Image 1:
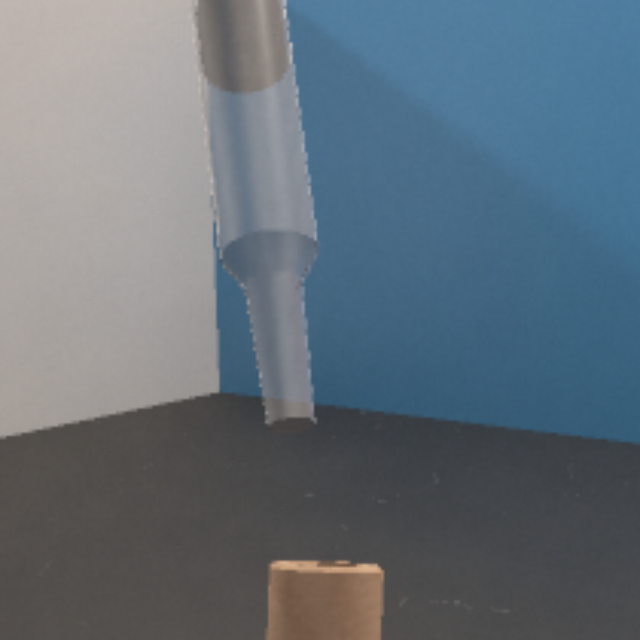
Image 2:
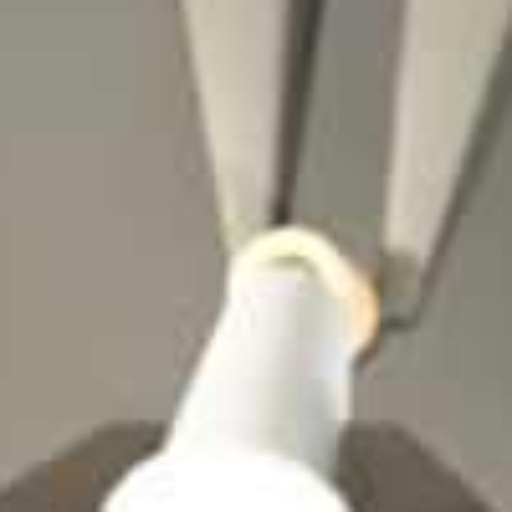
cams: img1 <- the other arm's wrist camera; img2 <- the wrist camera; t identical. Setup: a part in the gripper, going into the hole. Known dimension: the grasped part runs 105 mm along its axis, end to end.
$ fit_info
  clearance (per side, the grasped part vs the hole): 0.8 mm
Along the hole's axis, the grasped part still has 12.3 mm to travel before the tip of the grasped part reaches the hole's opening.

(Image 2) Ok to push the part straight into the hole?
Not yet. Swing the part's rear end 9.5° to the left and 17.2° toward the top of the picture, pivoting on its tip. Move the part 3.7 mm to the left and 1.8 mm toward the top of the picture. Then push it straight in.
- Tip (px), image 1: [291, 425]
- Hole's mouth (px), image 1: [326, 564]
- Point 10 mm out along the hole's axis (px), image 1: [331, 452]
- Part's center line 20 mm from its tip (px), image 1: [265, 225]
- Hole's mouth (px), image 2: [287, 289]
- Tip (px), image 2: [298, 290]
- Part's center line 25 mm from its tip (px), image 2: [282, 352]
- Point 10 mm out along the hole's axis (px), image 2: [260, 273]
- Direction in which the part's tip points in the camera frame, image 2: [-0.03, -0.15, 0.99]
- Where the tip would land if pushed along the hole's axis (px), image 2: [328, 309]
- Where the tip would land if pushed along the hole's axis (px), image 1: [286, 561]

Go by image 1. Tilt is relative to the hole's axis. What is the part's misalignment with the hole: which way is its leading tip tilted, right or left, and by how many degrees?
Right, 9.1 degrees

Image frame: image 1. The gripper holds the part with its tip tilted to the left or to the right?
The tip is tilted to the right.
